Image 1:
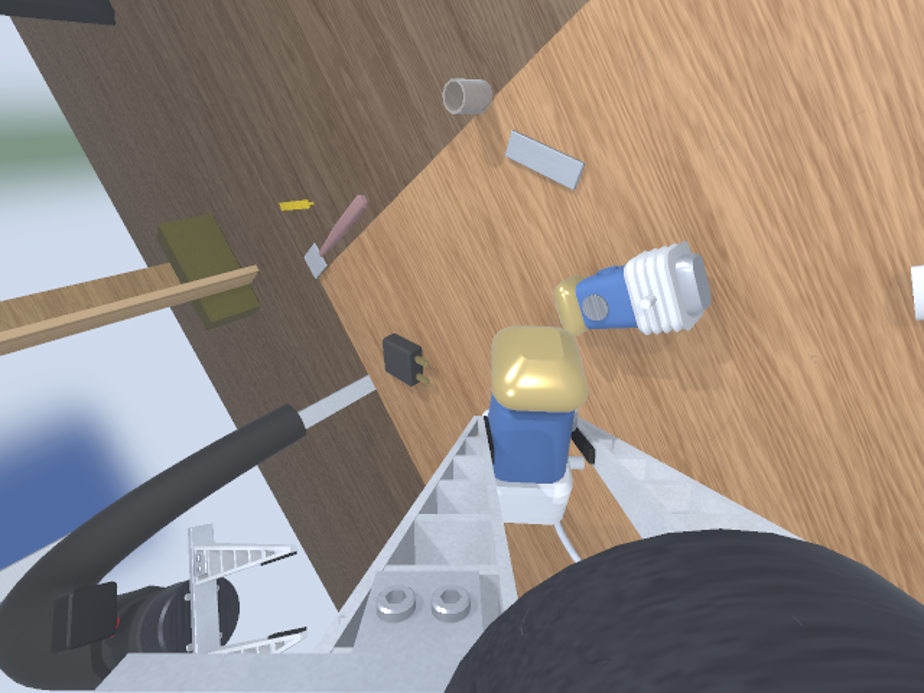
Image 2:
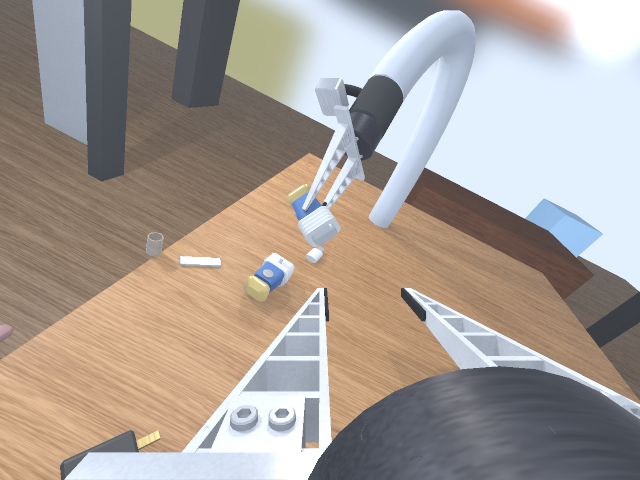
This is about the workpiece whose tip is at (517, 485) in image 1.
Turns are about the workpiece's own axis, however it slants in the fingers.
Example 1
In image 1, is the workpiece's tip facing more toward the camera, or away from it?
Away

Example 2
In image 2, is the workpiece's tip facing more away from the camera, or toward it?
Toward

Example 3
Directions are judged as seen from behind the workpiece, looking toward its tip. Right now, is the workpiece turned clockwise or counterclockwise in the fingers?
Clockwise
